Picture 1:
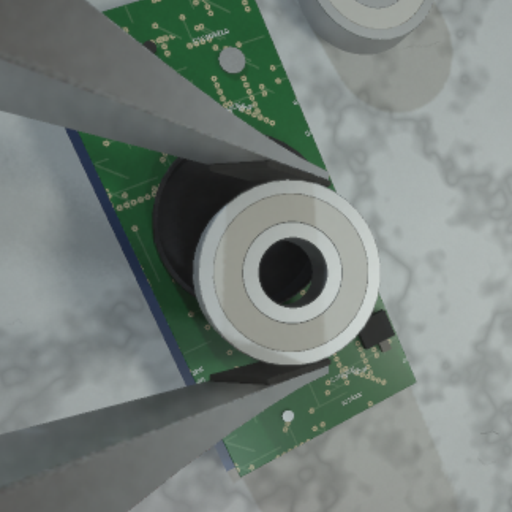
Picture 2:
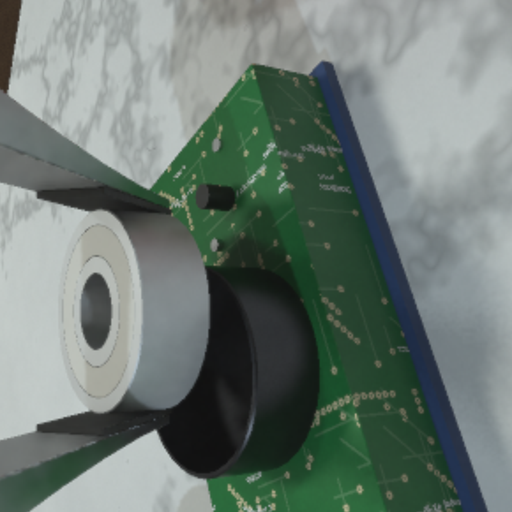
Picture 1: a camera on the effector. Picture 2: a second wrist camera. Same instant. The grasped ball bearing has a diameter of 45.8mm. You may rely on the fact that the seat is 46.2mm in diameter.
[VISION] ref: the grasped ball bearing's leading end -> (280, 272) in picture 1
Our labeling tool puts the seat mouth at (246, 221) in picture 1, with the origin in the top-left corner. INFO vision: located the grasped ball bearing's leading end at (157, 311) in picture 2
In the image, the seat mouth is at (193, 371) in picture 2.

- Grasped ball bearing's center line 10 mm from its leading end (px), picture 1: (288, 272)
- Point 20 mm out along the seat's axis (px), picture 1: (258, 215)
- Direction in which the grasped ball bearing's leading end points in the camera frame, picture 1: [-0.31, 0.00, 0.95]
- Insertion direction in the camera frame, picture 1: [-0.31, 0.00, 0.95]
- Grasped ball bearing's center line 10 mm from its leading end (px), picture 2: (118, 311)
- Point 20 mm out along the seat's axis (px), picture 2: (114, 375)
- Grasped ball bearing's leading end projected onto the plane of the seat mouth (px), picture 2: (175, 311)
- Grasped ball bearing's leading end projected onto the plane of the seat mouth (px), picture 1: (277, 272)
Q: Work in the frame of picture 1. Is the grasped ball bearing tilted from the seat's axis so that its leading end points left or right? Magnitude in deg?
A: 0 deg
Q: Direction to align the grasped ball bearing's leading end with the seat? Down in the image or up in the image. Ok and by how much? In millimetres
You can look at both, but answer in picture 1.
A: 14 mm up
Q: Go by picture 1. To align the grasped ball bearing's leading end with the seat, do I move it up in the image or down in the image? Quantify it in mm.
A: 14 mm up
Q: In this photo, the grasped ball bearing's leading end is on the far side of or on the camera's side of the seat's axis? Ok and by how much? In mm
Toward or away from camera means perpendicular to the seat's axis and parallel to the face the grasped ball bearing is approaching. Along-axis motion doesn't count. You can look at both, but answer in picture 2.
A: 8 mm to the far side
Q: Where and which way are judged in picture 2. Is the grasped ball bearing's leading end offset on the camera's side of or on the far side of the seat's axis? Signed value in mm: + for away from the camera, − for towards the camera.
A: 8
